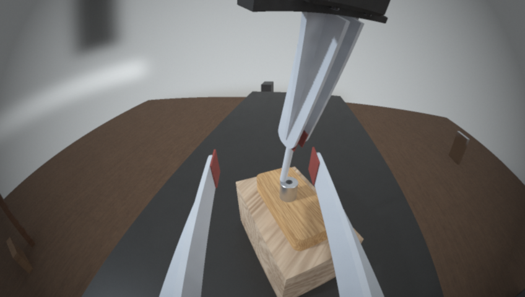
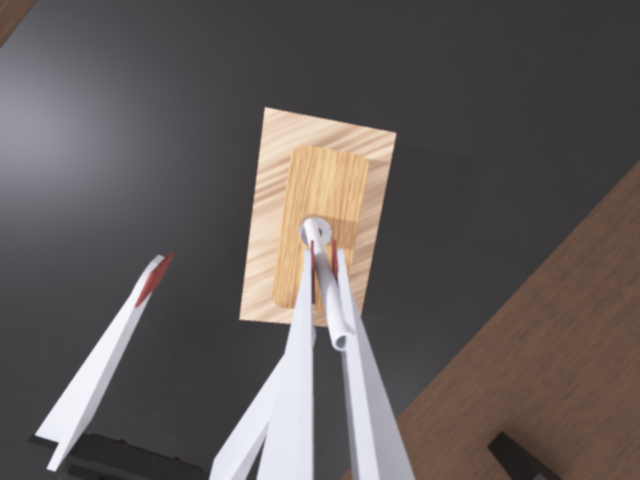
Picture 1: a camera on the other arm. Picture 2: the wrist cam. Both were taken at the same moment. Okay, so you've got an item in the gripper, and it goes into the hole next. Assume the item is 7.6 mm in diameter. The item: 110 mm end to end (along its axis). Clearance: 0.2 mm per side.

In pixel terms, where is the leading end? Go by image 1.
(283, 179)
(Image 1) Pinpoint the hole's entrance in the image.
(289, 182)
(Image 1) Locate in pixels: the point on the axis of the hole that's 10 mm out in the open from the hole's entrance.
(289, 174)
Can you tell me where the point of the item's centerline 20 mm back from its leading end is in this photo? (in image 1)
(285, 167)
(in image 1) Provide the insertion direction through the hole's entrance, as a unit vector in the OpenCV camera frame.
[0.02, 0.87, 0.49]
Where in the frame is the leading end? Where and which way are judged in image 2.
(310, 224)
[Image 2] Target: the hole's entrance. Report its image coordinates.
(316, 233)
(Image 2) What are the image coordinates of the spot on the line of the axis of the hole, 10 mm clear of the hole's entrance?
(318, 236)
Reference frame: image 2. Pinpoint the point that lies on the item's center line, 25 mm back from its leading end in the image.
(314, 239)
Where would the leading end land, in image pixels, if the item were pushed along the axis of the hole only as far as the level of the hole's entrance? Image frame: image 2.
(310, 223)
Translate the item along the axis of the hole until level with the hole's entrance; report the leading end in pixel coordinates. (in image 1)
(283, 180)
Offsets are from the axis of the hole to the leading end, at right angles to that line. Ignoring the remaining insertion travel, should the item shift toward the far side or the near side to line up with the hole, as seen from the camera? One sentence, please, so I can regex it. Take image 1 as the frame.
It should shift toward the near side.
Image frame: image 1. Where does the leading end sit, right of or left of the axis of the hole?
Left
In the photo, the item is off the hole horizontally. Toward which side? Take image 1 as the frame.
The left side
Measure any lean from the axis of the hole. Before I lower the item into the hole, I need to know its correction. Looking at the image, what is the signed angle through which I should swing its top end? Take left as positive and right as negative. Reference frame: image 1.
7°
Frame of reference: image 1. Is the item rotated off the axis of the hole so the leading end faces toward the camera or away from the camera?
Away
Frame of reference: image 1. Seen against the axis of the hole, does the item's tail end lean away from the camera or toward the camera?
Toward
